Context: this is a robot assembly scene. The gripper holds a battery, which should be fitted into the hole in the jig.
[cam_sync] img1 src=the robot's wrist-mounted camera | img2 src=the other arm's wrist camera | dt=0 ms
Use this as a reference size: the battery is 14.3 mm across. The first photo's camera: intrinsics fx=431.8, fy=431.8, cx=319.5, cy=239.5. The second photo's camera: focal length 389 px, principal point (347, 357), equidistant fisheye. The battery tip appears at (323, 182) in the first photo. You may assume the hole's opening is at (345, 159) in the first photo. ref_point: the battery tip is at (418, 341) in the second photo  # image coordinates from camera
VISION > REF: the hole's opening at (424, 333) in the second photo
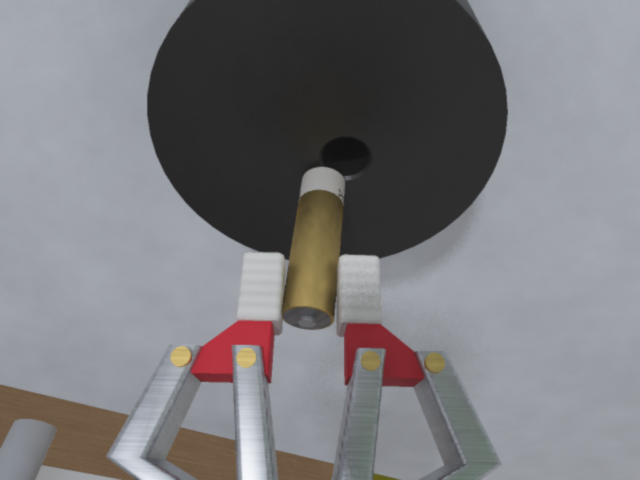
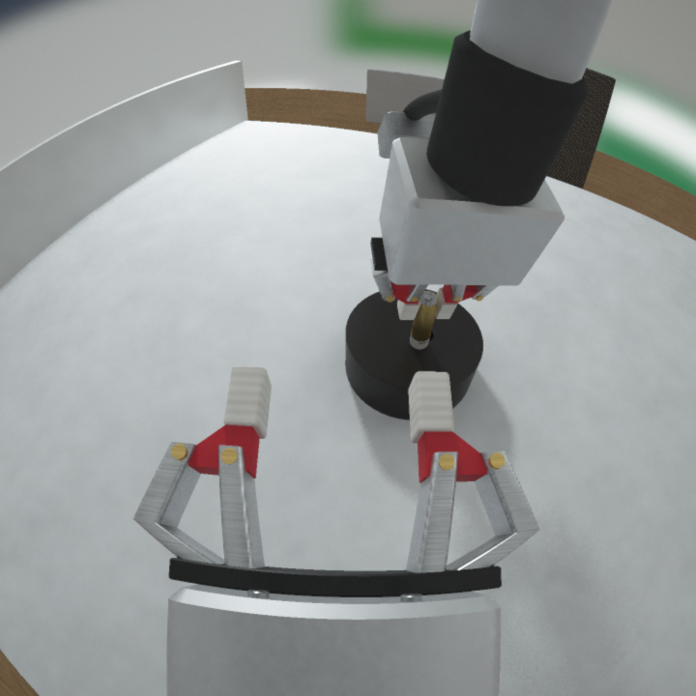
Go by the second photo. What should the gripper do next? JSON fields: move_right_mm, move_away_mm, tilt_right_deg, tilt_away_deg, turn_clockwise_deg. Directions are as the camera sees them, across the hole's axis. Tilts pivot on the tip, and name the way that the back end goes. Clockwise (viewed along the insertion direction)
{"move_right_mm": 2.8, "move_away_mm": 10.7, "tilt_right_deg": 0, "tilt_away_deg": 7, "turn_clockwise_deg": 0}

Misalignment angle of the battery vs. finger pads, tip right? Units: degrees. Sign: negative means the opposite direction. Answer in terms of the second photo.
+4
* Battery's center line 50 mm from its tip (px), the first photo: (307, 319)
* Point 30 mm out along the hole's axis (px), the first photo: (344, 226)
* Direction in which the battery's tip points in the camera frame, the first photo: [0.09, -0.80, 0.59]
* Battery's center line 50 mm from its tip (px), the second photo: (428, 298)
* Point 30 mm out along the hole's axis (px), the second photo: (430, 305)
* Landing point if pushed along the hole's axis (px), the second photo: (418, 342)
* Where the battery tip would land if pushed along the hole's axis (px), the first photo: (323, 180)
